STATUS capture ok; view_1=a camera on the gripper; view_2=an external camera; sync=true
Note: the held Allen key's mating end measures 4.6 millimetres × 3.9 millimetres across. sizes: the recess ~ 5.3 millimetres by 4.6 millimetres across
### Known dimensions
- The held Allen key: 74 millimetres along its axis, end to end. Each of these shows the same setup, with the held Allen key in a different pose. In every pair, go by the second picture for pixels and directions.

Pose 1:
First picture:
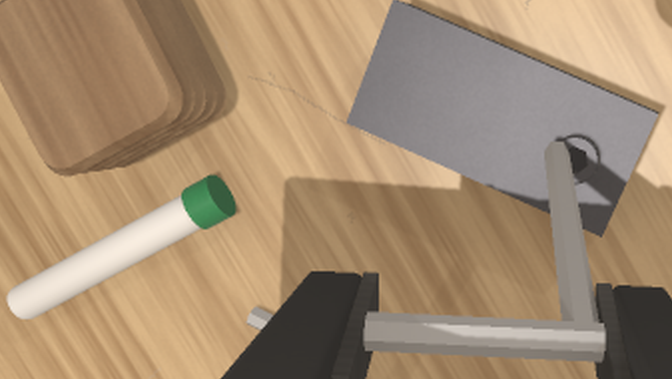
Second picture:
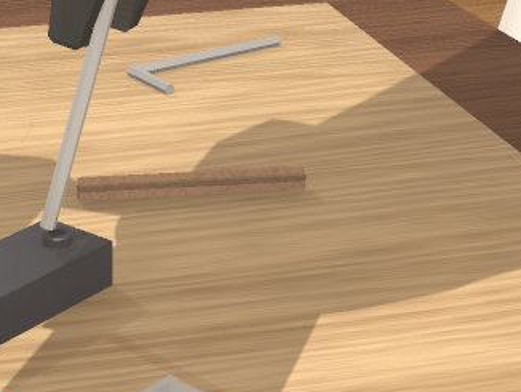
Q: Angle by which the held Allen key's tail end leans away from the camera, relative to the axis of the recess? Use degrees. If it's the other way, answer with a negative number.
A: +3.1
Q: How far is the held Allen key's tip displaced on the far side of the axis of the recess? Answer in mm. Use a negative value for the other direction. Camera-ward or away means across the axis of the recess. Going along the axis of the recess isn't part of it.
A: -2.3
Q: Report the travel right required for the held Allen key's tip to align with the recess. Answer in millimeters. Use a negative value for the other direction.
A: +2.7
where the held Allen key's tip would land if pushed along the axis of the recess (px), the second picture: (47, 236)

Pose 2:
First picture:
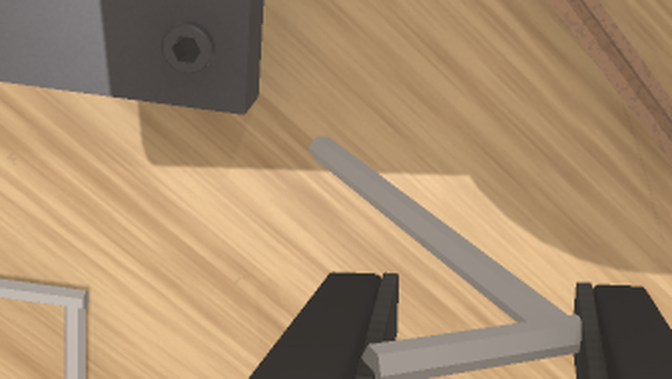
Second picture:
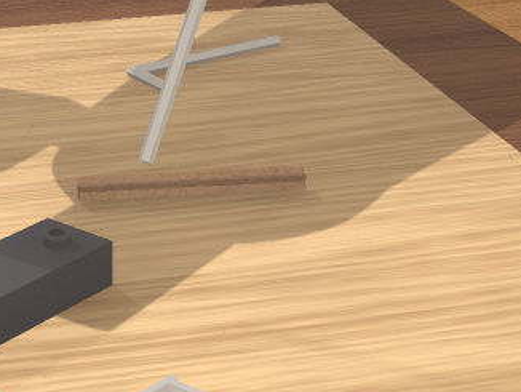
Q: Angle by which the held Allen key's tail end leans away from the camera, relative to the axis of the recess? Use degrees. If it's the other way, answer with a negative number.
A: +24.5
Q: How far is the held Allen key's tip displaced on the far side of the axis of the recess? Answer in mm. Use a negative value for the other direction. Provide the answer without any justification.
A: +13.7
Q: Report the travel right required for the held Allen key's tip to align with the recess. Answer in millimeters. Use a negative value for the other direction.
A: -25.3
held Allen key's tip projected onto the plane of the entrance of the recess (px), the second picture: (145, 211)

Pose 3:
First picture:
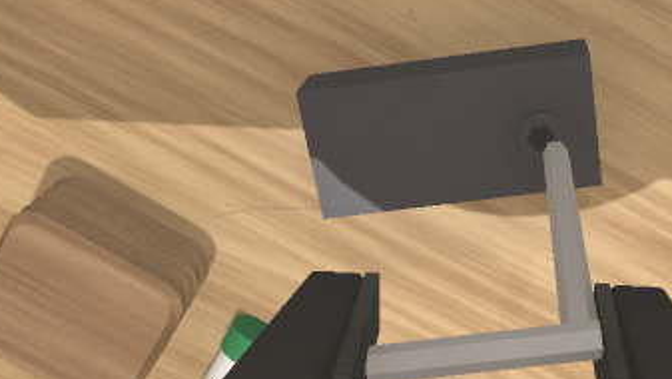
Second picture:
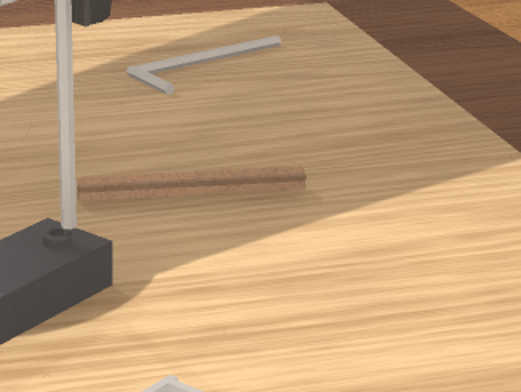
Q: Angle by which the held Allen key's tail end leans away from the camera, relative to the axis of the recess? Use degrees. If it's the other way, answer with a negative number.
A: 0.0
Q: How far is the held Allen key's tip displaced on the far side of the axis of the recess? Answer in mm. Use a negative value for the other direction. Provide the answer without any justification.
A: +0.1
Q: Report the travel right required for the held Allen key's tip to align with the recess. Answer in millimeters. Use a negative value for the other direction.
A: -3.3
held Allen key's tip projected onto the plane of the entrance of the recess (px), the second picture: (68, 231)

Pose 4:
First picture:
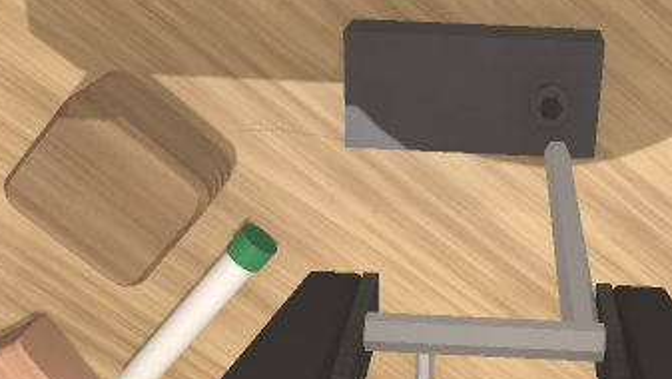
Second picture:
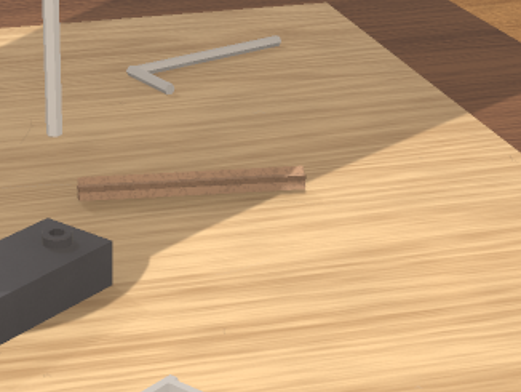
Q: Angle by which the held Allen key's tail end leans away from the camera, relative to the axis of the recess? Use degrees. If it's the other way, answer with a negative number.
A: 0.0
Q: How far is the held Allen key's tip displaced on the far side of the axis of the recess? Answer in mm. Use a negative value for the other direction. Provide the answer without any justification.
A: 0.0
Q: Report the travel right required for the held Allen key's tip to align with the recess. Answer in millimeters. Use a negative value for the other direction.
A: 0.0
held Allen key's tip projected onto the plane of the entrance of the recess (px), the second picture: (57, 232)
